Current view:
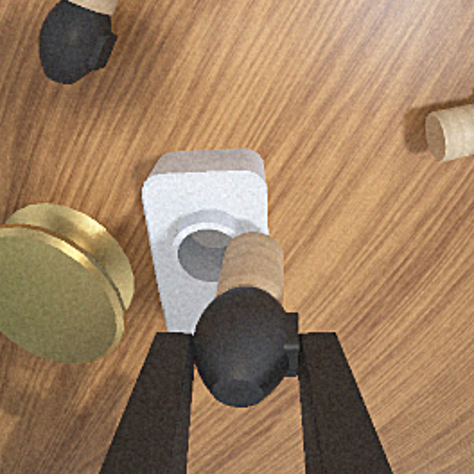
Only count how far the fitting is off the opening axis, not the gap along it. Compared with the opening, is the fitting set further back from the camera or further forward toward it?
Further forward
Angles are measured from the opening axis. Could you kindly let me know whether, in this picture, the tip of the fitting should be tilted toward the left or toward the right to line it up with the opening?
The tip should be tilted toward the left.
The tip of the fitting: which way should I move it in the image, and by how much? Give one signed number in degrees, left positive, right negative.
5°
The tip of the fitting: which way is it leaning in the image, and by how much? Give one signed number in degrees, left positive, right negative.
-5°
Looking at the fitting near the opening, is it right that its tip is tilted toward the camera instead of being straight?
Yes
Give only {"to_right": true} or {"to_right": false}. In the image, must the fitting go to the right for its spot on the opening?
{"to_right": false}
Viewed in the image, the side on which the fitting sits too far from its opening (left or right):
Right
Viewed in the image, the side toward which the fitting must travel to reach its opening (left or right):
Left
